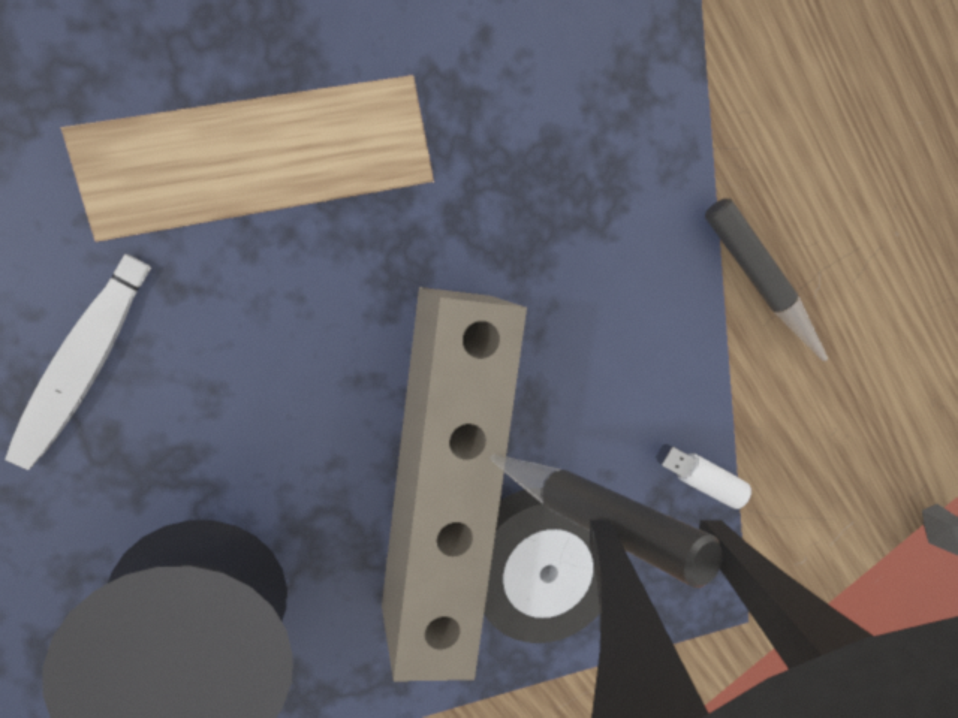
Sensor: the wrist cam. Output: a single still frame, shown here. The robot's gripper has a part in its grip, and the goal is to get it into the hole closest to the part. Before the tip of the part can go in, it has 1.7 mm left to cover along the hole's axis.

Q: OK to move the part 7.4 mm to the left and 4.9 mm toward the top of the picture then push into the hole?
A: No. Swing the part's back end 19 degrees to the left, pivoting on its tip. Then make that move, and push it straight in.
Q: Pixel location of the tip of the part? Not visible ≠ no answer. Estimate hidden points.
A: (493, 457)
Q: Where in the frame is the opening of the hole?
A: (467, 441)
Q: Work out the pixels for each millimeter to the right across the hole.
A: 3.3
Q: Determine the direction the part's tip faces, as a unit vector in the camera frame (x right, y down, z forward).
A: [-0.53, -0.15, 0.83]
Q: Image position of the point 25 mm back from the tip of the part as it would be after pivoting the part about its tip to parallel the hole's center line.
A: (515, 486)
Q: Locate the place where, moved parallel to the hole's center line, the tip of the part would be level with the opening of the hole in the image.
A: (491, 455)
